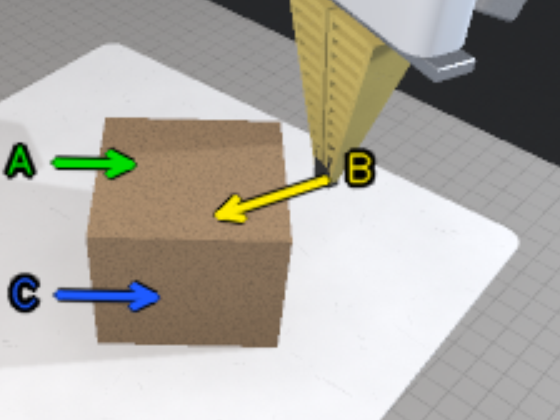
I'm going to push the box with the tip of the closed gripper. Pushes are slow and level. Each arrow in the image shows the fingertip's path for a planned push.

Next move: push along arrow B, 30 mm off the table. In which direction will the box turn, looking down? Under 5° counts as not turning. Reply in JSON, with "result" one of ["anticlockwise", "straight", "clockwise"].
{"result": "anticlockwise"}
